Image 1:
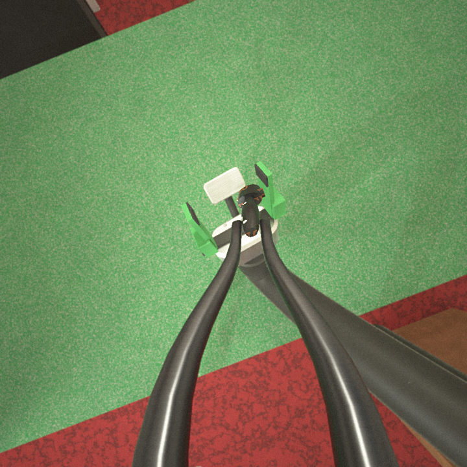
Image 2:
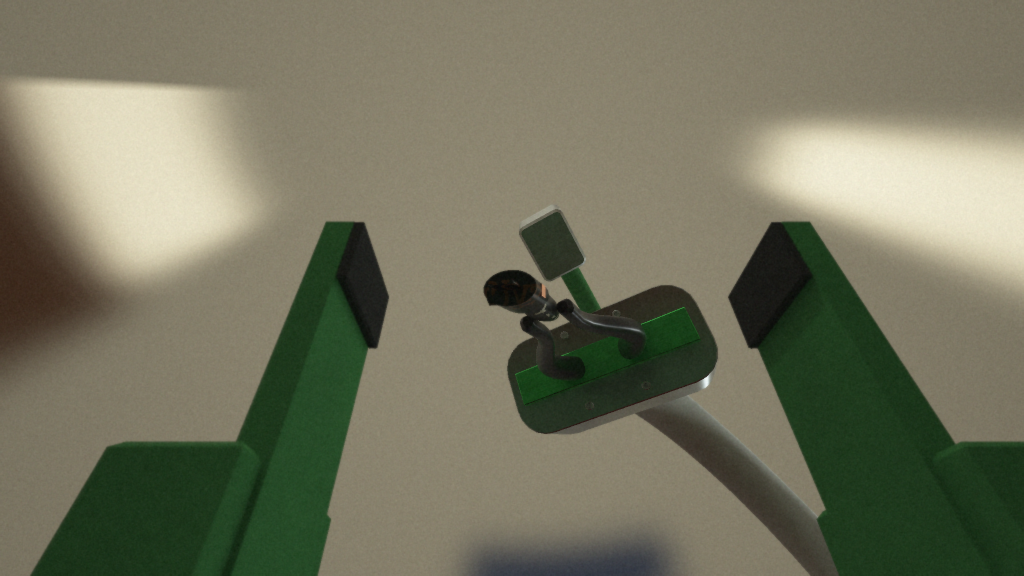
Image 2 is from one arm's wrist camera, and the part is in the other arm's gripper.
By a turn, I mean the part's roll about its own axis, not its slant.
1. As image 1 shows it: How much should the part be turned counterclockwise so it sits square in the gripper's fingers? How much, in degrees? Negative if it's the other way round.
-20

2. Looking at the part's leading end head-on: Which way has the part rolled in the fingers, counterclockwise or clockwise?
Clockwise

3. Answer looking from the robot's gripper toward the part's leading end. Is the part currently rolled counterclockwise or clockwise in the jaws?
Counterclockwise

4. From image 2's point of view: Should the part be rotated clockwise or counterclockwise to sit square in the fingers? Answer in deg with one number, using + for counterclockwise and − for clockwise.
20

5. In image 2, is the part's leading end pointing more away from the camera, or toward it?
Toward
